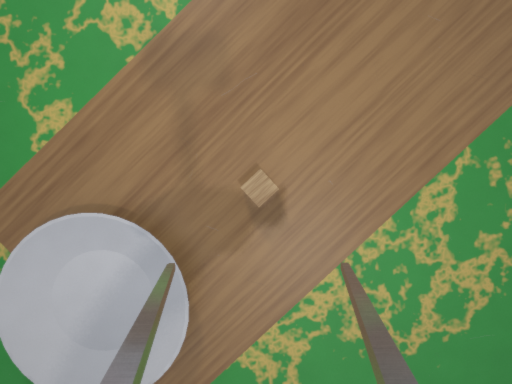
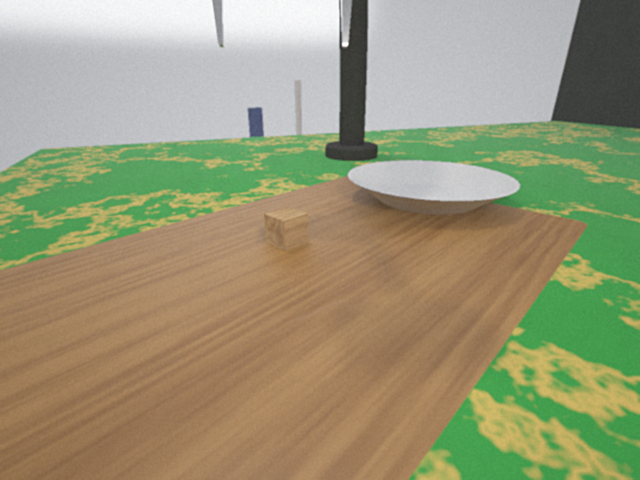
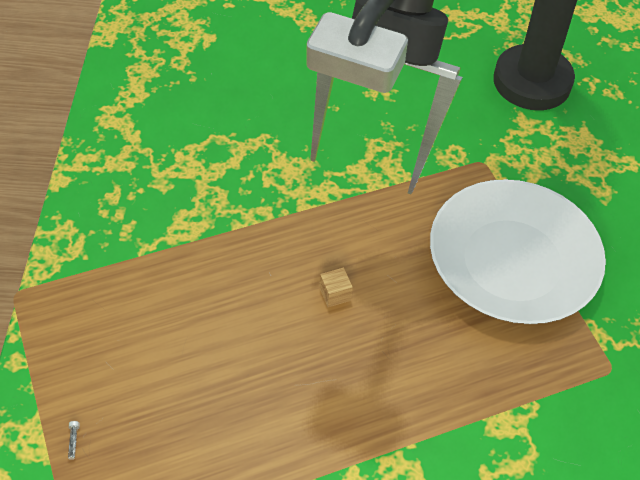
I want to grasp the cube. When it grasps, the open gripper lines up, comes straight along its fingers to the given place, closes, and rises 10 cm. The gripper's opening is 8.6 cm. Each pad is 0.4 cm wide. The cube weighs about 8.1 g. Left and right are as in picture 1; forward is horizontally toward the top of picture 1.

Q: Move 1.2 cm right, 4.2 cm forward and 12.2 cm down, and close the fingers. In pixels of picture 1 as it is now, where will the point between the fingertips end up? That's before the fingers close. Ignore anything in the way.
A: [270, 180]

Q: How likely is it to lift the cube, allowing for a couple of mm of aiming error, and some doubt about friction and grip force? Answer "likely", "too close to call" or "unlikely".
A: too close to call

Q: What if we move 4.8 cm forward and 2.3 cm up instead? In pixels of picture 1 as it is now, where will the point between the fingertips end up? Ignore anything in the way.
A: [258, 171]

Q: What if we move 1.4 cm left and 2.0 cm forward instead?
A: [230, 226]

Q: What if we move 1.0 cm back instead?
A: [257, 285]

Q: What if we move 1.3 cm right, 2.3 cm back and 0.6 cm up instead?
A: [284, 313]
